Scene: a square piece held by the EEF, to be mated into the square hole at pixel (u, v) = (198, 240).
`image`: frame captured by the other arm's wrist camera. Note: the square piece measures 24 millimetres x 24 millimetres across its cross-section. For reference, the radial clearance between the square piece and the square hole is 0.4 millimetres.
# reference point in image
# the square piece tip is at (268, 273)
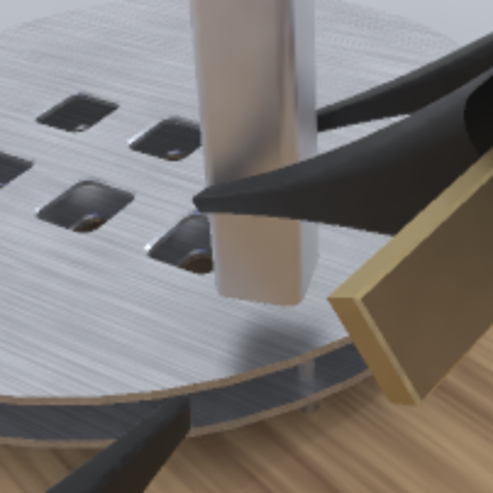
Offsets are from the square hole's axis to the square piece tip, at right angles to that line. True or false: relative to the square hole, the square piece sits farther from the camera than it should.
False
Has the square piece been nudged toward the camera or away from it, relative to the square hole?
Toward it
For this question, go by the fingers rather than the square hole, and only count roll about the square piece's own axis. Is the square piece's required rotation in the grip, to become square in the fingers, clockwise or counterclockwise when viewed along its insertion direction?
Clockwise
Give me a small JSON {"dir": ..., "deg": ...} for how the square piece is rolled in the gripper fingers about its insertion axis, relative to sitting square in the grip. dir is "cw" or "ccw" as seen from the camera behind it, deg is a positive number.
{"dir": "ccw", "deg": 30}
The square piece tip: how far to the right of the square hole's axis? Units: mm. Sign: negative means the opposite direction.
+18.5
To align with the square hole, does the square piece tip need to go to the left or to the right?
Left
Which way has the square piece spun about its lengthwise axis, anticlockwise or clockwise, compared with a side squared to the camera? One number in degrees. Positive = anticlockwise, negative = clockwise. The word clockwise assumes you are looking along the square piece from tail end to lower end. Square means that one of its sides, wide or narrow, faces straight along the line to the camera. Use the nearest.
-18
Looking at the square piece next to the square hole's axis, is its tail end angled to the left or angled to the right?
Right
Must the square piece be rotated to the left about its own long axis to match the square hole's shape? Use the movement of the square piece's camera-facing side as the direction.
Yes
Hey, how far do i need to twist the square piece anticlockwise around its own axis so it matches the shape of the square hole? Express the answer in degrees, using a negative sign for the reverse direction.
-17
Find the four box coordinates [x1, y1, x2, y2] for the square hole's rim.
[141, 209, 254, 275]
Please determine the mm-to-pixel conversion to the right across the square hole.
3.3
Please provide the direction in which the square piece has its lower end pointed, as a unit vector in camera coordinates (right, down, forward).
[-0.01, 0.85, 0.53]
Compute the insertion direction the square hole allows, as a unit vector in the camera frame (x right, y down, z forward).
[0.03, 0.86, 0.51]
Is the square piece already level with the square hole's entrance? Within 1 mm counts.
No
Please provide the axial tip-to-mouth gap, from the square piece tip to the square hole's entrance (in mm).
13.9
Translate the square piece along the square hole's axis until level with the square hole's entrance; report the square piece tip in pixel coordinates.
(272, 312)
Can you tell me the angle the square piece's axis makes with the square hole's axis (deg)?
3
